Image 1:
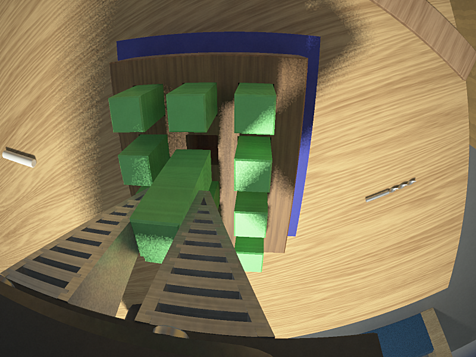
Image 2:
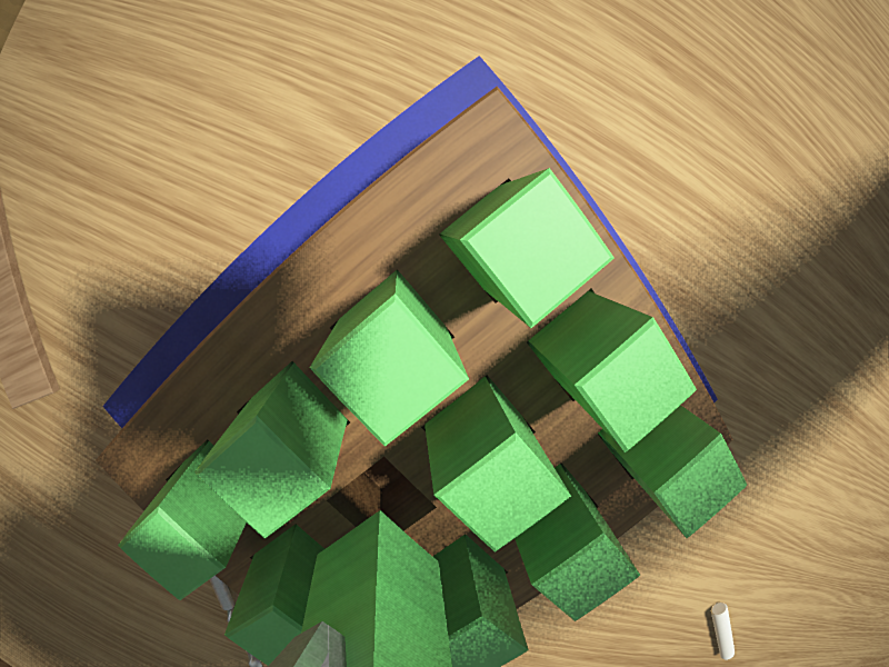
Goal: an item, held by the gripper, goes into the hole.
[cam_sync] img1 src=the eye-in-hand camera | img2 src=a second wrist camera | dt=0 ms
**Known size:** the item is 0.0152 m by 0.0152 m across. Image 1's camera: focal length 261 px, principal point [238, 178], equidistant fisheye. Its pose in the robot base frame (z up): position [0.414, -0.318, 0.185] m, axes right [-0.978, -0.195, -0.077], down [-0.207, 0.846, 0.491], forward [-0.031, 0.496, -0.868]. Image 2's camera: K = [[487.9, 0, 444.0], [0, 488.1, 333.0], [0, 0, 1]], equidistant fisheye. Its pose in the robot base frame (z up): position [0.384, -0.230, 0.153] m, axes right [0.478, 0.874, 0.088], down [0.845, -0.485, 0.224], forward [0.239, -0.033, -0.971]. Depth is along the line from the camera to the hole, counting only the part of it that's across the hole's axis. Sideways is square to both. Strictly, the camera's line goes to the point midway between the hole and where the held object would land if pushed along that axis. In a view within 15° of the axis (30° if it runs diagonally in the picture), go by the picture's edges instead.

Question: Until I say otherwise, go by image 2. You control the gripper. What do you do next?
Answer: It's lined up and straight, so guide it straight in.
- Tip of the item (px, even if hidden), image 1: [194, 164]
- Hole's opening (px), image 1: [202, 150]
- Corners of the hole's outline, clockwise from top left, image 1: [185, 134], [217, 135], [218, 165], [187, 164]
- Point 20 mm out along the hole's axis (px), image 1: [193, 168]
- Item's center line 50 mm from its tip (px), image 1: [158, 241]
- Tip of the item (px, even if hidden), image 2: [377, 556]
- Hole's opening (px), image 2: [381, 504]
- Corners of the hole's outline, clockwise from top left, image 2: [326, 500], [384, 456], [437, 507], [379, 547]
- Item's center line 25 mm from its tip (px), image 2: [374, 664]
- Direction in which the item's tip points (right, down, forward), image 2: [-0.09, -0.22, 0.97]
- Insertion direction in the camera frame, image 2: [-0.09, -0.22, 0.97]
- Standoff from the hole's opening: 17 mm
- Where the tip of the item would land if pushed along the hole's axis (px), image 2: [380, 505]
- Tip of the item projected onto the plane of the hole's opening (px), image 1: [202, 149]
